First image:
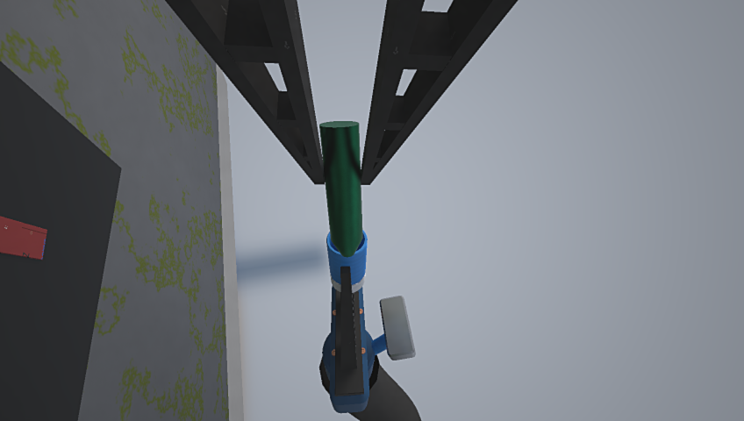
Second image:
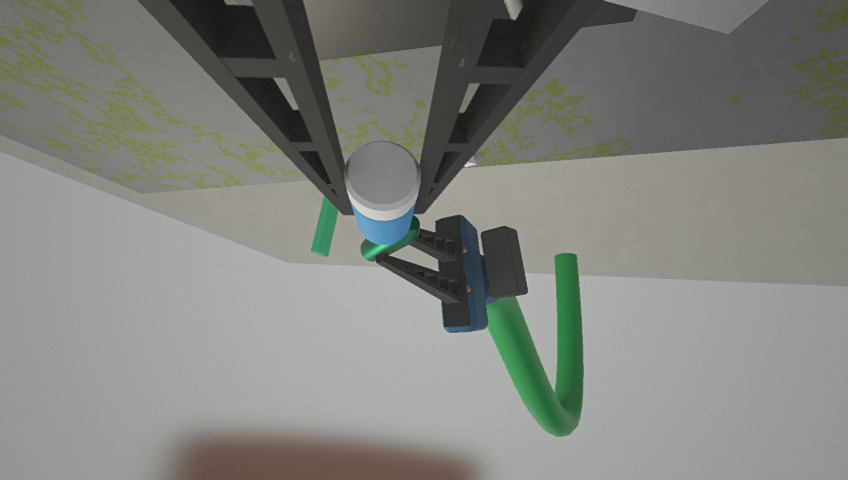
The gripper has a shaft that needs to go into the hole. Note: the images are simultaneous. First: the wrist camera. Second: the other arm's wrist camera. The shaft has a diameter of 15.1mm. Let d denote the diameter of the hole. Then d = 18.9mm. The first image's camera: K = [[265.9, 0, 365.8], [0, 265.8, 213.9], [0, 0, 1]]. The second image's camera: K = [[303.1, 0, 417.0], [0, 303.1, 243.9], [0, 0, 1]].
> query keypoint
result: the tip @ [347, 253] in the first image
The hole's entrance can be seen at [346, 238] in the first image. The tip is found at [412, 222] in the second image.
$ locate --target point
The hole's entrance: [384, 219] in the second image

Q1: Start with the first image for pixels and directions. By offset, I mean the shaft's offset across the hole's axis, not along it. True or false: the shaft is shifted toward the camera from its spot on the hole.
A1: True
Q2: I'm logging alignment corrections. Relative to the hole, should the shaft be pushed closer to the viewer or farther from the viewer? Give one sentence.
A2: It should be pushed farther from the viewer.
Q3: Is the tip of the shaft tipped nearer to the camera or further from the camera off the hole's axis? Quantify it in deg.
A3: 19° nearer
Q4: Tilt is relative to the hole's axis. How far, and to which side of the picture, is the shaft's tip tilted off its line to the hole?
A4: 2° to the right
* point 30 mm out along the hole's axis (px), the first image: [345, 196]
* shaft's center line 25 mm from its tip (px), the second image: [392, 236]
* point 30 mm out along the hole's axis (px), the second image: [384, 238]
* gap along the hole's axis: 4.0 mm
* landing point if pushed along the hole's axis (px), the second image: [413, 219]
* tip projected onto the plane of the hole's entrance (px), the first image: [347, 257]
